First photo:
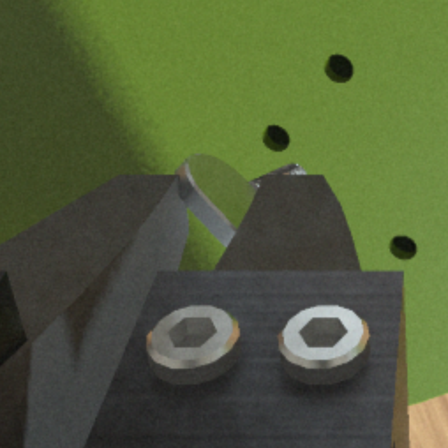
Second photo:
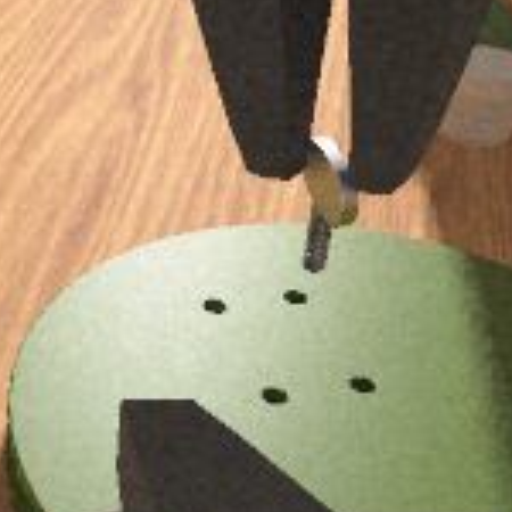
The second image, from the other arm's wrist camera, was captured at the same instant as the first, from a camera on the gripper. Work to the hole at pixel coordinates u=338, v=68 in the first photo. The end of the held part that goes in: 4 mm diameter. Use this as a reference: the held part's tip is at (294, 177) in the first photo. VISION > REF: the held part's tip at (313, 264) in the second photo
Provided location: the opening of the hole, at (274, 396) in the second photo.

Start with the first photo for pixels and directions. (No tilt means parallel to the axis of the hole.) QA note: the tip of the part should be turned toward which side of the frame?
Left

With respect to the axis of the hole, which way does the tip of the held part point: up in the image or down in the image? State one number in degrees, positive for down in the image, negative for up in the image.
+16

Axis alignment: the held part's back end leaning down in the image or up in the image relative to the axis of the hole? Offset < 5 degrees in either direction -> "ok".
up

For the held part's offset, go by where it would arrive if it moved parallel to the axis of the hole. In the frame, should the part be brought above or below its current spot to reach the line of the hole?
Above

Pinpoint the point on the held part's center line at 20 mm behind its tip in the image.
(227, 209)

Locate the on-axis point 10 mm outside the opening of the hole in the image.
(318, 93)

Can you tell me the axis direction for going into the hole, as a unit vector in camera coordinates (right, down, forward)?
[0.18, -0.40, 0.90]

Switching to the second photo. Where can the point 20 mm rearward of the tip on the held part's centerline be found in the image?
(329, 176)

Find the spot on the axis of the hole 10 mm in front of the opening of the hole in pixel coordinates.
(285, 350)

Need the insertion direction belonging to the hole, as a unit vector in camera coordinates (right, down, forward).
[-0.04, 0.80, 0.60]

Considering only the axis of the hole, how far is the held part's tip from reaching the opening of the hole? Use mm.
24 mm

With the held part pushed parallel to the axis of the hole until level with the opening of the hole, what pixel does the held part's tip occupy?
(286, 375)

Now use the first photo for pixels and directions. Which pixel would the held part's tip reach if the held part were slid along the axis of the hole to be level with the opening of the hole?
(345, 108)

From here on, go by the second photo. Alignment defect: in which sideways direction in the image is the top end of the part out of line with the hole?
Left

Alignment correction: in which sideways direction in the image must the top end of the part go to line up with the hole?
Right

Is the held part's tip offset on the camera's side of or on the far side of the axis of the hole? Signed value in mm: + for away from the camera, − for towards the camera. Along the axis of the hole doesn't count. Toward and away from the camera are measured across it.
+7

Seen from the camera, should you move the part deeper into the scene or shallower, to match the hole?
Shallower
